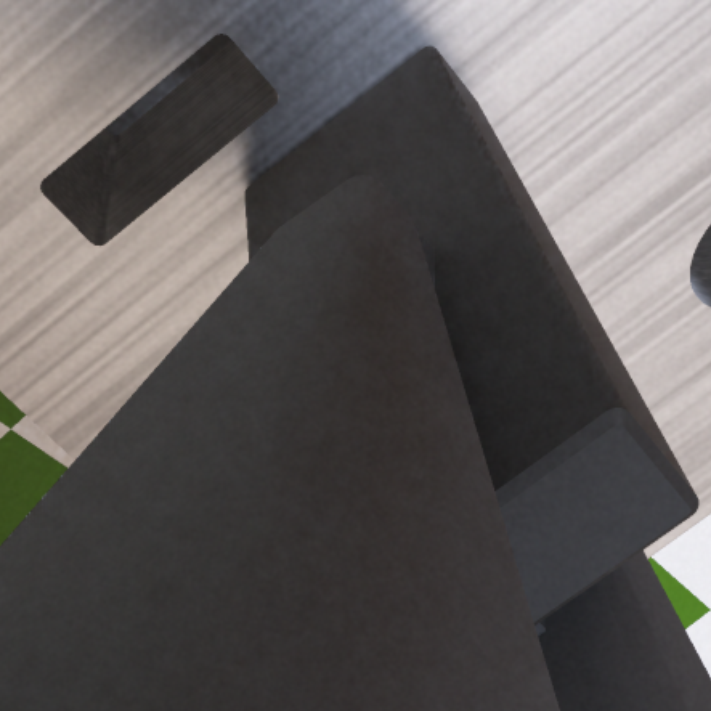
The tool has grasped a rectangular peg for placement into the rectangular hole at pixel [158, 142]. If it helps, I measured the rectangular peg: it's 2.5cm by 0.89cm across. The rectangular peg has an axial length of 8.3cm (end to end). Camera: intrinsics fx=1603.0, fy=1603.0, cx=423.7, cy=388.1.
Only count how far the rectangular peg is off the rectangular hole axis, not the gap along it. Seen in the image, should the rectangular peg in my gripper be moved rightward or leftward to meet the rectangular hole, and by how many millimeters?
Leftward, 20.5 mm

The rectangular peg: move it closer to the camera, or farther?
Closer

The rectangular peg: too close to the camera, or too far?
Too far
